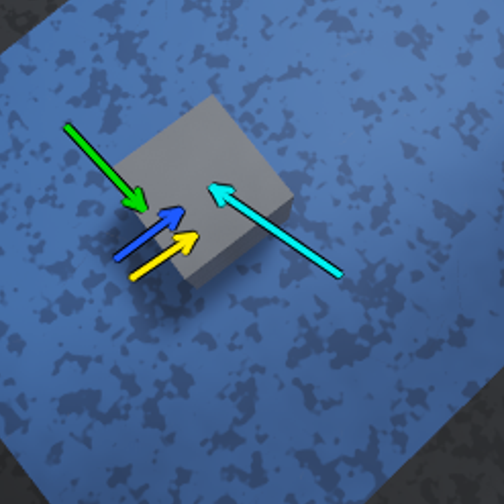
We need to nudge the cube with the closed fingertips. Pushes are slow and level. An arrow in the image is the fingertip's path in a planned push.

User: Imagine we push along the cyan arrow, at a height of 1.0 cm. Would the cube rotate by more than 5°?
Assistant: Yes

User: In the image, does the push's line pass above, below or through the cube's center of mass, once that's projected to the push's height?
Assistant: Above it

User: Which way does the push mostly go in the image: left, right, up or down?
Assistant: left

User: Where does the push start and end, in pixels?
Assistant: From (339, 274) to (213, 187)
